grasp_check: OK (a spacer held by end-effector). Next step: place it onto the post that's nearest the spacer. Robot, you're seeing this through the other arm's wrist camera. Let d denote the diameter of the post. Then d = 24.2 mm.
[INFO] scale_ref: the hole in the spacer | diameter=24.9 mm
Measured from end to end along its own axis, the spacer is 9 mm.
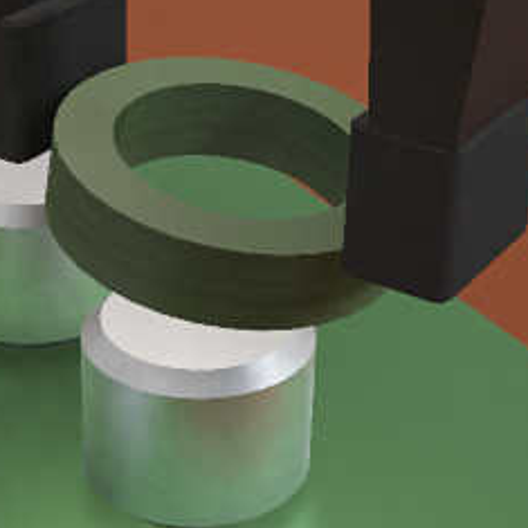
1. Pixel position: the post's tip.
[199, 315]
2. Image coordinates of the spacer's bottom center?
[226, 221]
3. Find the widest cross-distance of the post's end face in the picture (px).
197 px
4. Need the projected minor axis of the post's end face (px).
101 px
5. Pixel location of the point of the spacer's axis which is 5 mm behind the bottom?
[234, 179]
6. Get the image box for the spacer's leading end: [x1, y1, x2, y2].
[44, 128, 401, 332]
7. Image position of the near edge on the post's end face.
[197, 369]
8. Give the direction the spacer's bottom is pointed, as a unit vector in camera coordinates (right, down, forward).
[-0.20, 0.84, 0.51]
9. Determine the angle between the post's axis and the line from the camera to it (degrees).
59 deg
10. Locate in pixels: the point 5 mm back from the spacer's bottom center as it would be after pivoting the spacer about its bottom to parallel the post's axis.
[227, 176]
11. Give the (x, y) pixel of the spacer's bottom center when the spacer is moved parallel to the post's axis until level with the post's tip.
[223, 308]
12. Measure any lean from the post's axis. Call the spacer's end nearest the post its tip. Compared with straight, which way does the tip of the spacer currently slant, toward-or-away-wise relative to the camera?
Away from the camera
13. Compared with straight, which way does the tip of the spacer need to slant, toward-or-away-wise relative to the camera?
Toward the camera
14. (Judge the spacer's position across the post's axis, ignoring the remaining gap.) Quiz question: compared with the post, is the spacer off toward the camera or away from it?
Away from it
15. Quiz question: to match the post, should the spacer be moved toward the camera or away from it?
Toward it
